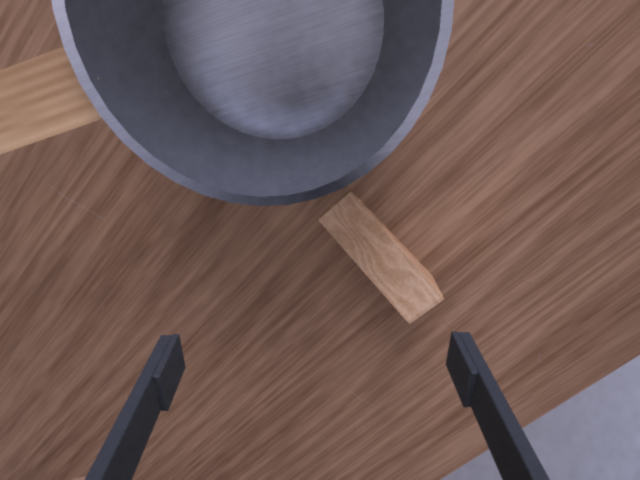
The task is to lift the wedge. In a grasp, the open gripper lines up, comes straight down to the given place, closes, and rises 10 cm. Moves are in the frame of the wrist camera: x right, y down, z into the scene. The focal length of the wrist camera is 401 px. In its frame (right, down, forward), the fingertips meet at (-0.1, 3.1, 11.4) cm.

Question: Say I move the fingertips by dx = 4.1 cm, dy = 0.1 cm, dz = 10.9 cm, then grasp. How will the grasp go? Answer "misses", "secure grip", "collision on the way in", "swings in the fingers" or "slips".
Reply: slips

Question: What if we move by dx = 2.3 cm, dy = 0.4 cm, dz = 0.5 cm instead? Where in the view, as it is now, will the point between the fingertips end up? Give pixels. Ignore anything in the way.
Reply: (393, 358)

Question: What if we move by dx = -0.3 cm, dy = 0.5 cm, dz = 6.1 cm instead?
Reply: (310, 322)
